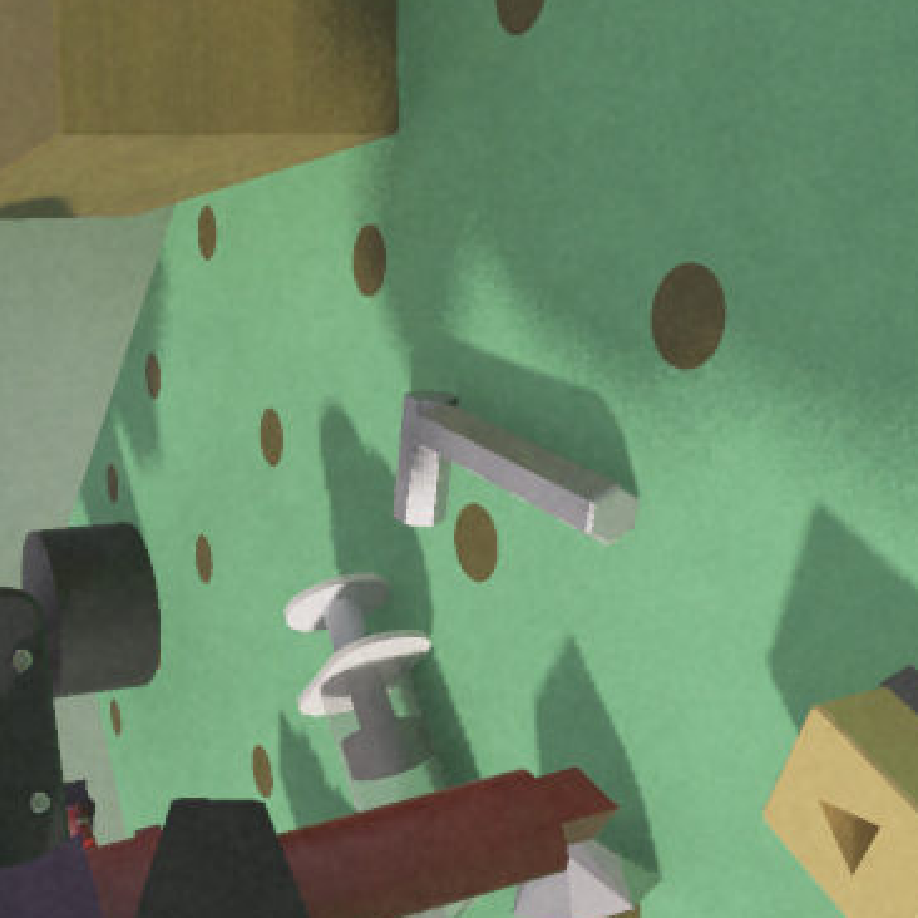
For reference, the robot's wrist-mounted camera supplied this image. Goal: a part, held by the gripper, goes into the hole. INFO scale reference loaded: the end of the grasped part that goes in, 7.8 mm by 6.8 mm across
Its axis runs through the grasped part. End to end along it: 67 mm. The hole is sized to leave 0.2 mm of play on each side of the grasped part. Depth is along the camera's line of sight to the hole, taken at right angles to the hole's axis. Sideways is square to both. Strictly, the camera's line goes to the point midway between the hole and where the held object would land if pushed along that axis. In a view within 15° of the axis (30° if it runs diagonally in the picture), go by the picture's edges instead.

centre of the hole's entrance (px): [849, 833]
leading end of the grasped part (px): [597, 803]
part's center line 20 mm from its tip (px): [421, 852]
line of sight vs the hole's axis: 53.5°
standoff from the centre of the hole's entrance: 0.0231 m
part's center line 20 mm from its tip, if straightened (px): [423, 852]
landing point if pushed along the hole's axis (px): [786, 750]
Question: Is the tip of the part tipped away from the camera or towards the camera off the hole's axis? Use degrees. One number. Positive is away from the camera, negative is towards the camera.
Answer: -1.8
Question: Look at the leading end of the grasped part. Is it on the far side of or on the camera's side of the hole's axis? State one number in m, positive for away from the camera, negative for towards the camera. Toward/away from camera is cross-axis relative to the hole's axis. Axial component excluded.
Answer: 0.0041
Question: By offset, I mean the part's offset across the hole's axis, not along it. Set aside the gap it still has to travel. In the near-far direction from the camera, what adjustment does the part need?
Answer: Move it nearer the camera.
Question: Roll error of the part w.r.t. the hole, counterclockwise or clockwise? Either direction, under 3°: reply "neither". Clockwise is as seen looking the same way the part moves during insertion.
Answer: clockwise
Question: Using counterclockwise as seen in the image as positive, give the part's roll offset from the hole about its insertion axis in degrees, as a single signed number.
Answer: -14.5
